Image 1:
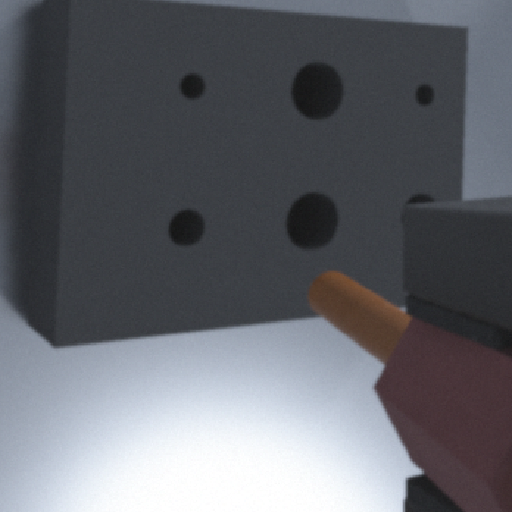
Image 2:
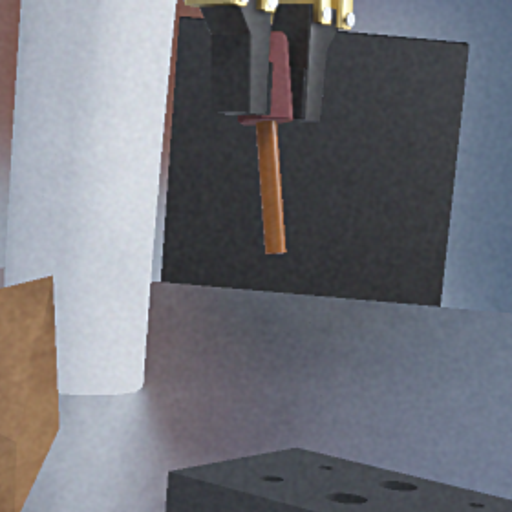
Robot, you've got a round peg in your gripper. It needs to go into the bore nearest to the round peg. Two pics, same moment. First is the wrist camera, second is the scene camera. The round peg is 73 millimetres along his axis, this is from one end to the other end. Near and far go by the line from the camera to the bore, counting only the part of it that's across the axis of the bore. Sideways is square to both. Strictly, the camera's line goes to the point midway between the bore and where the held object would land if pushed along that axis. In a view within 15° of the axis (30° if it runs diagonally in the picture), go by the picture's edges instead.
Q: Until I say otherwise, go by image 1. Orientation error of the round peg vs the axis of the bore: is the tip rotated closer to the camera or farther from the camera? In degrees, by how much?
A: 10° farther
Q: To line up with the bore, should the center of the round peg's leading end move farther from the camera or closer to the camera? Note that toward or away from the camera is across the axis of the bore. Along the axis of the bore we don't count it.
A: Farther
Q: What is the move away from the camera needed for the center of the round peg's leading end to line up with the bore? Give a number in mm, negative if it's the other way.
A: 6.6
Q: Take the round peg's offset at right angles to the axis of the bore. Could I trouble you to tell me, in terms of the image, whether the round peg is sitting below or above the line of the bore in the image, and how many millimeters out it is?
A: Below, 2.4 mm
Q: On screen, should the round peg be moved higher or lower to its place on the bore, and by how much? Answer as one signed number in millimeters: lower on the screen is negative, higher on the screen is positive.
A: +2.4 mm
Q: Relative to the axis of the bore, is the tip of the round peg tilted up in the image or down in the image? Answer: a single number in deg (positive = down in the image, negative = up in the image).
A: -5
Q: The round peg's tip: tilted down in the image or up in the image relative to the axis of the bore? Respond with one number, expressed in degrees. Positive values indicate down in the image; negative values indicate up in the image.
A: -5
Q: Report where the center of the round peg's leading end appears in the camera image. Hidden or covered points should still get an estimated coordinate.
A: (330, 294)
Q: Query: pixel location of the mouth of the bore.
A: (186, 228)
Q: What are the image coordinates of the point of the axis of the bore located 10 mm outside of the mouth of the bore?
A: (203, 233)
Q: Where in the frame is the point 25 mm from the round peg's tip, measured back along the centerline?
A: (390, 335)
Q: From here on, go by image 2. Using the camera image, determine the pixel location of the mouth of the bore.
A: (271, 478)
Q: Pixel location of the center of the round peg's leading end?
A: (275, 253)
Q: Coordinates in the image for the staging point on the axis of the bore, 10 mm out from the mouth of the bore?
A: (274, 451)
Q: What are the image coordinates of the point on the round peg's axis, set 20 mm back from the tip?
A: (271, 194)
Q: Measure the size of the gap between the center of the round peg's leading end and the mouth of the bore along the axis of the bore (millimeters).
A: 78.3
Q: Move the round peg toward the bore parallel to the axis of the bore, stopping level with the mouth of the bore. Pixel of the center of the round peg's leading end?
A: (256, 474)
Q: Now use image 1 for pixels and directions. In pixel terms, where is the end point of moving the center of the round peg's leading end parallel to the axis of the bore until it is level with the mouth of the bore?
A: (156, 228)
